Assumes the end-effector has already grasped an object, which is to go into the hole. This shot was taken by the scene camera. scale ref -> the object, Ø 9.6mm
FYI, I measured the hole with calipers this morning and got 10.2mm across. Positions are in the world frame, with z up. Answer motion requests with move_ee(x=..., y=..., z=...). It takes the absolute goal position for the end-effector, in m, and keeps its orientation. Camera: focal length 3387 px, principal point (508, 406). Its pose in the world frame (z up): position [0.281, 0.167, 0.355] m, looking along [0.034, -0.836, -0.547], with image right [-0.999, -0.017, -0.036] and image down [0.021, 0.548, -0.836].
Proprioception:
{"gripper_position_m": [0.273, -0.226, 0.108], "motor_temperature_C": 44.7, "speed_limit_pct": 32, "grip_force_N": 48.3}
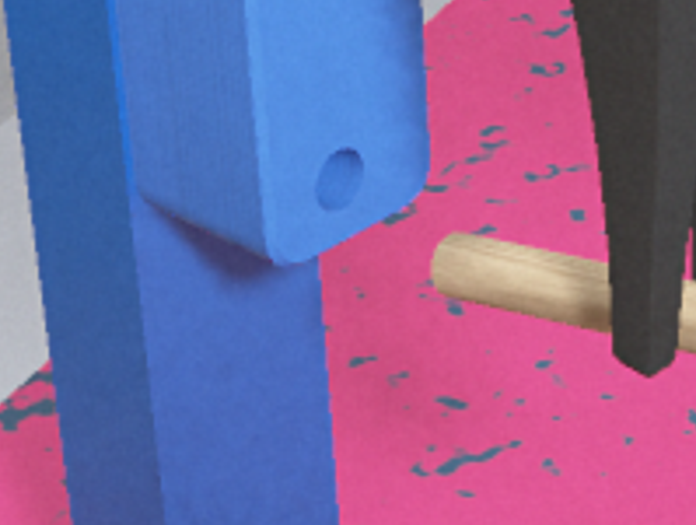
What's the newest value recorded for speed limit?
32%

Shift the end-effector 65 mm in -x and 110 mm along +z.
move_ee(x=0.208, y=-0.226, z=0.218)

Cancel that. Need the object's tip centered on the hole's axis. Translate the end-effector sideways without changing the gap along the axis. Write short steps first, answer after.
Now at [0.273, -0.226, 0.108]
Move by [-0.003, -0.004, 0.002]
x: 0.273 - 0.003 = 0.270
y: -0.226 - 0.004 = -0.230
z: 0.108 + 0.002 = 0.110
Answer: move_ee(x=0.270, y=-0.230, z=0.110)
